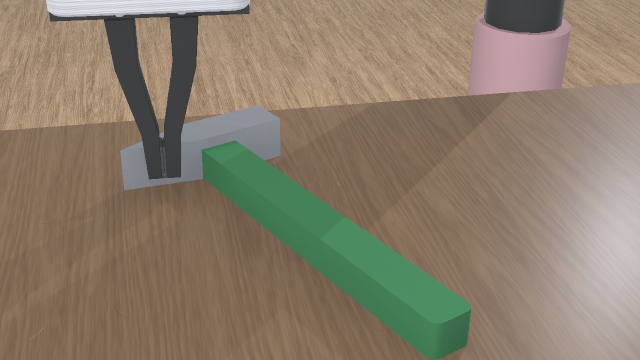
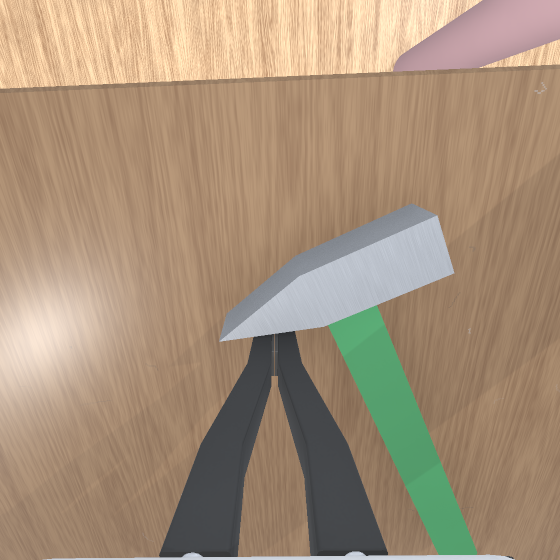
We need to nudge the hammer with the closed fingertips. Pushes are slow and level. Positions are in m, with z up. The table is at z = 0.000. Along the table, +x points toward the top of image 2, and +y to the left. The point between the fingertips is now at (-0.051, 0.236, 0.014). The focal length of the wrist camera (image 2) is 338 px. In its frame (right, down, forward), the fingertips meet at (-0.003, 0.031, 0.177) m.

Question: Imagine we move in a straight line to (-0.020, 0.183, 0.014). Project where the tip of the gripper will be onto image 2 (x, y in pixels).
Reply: (381, 283)

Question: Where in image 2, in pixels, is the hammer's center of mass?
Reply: (352, 300)

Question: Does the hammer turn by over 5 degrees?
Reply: No.
